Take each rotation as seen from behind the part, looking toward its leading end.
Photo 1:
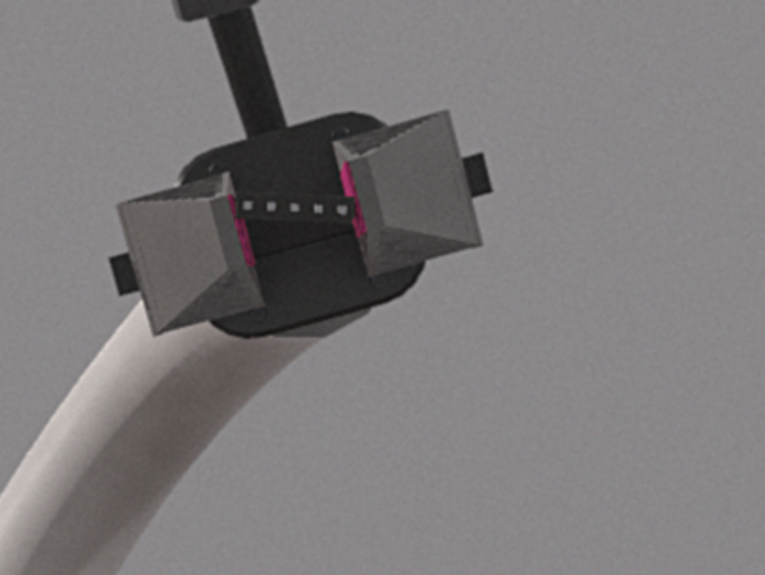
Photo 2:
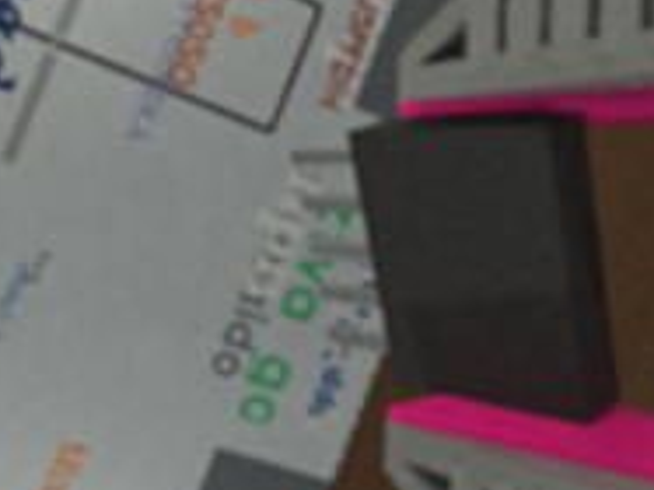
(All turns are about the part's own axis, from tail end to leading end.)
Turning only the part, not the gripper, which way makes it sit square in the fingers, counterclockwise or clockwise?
Clockwise
